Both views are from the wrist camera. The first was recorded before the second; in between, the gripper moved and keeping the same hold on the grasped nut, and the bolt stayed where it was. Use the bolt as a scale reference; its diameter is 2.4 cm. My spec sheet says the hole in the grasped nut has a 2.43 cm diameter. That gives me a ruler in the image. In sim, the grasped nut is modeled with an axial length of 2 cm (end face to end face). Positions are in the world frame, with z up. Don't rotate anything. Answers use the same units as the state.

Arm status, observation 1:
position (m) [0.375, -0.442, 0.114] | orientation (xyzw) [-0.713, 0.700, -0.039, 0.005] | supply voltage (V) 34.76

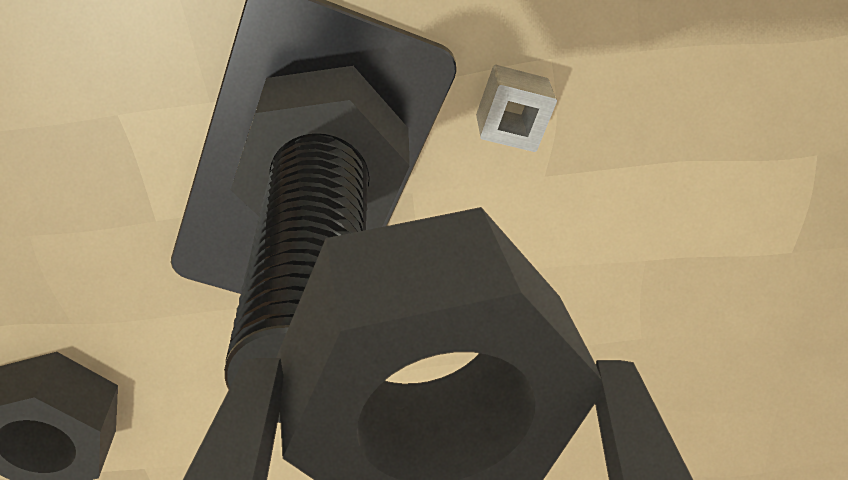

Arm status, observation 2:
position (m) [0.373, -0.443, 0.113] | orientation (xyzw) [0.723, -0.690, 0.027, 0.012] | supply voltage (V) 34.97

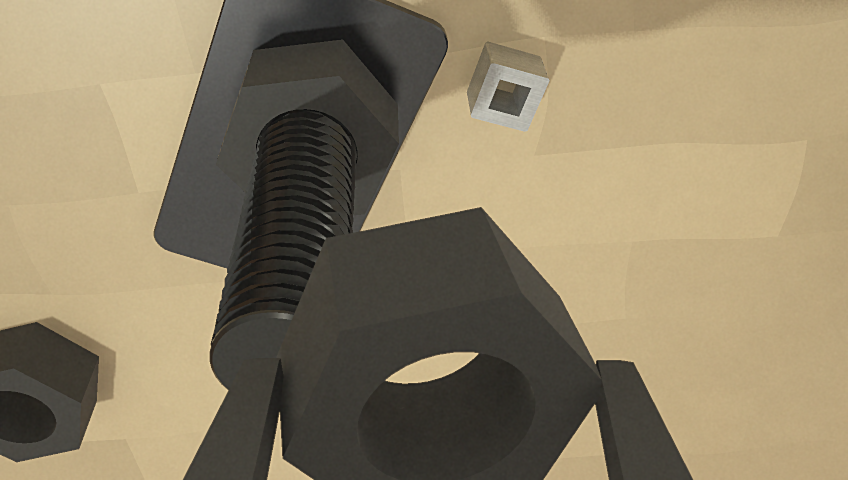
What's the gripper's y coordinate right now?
-0.443
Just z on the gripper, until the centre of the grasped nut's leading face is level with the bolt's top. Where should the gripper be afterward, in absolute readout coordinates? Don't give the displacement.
[0.373, -0.443, 0.105]
